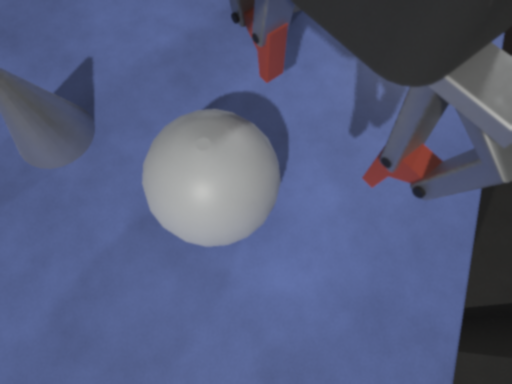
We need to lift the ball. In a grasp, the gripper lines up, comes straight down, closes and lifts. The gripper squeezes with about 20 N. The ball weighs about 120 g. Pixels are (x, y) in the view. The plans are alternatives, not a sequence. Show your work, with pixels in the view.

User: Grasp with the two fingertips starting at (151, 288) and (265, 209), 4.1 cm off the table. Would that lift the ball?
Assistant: Way in: a finger hits the ball at (260, 188).
Answer: No.

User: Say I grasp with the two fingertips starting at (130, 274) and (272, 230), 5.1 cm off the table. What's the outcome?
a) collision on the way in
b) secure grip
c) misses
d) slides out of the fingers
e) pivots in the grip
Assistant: Way in: clear.
Between the pads: nothing. They close 0.3 cm to the side of it.
Answer: c
